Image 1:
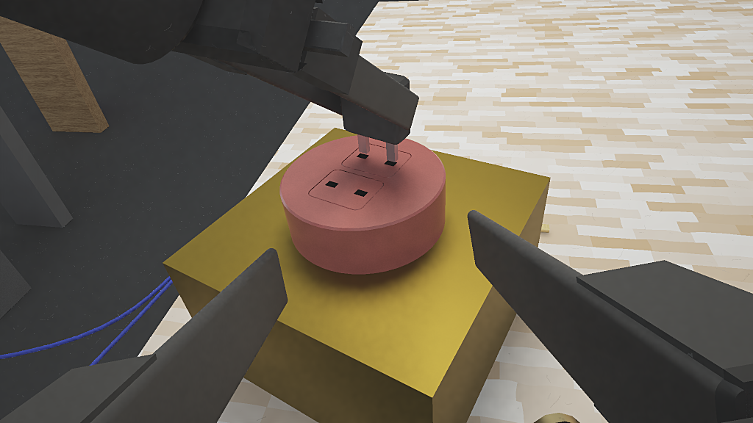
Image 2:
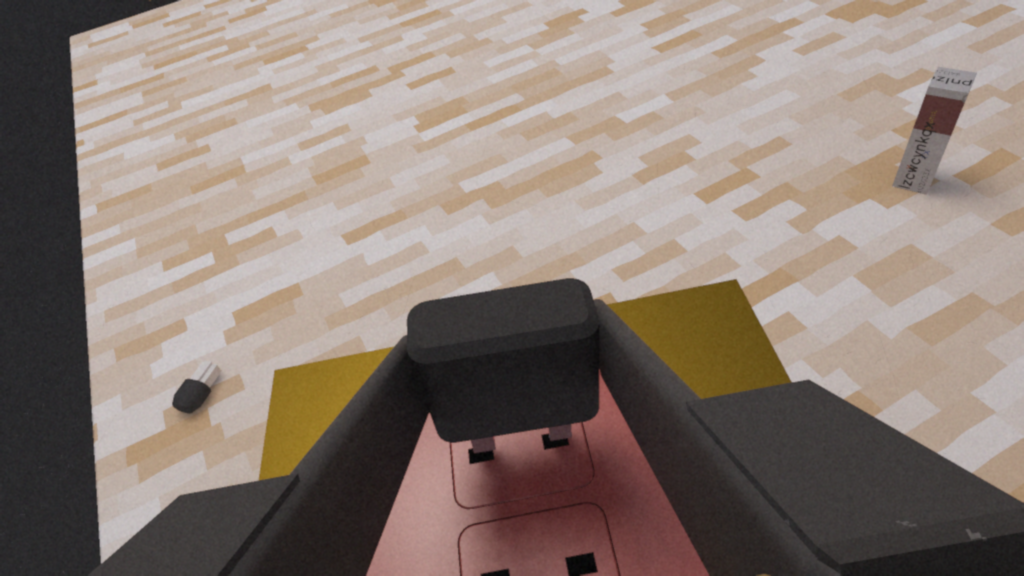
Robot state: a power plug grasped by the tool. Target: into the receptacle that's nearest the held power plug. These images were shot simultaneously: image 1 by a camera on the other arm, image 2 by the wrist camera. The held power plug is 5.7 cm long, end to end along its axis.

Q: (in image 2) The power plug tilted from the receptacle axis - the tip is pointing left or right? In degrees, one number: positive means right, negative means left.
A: -2

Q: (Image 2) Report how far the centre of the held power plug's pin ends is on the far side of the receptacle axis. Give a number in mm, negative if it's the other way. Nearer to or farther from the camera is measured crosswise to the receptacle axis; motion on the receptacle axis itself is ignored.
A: 0

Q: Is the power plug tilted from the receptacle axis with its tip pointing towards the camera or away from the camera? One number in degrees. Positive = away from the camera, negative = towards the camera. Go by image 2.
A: 1

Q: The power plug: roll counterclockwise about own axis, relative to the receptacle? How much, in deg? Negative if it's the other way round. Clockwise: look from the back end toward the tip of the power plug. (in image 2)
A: -1
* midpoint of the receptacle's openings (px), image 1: (376, 159)
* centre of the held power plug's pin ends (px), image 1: (378, 156)
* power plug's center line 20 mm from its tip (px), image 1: (376, 129)
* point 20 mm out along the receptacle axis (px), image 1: (373, 133)
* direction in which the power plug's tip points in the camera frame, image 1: [0.06, 0.76, 0.65]
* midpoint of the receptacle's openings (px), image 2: (518, 447)
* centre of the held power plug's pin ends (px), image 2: (522, 439)
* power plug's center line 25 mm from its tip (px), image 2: (513, 391)
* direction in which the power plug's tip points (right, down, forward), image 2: [0.10, 0.67, 0.73]
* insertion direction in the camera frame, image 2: [0.14, 0.67, 0.73]
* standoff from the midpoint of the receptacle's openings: 3 mm
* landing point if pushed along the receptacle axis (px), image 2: (523, 445)
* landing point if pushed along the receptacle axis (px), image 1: (378, 160)
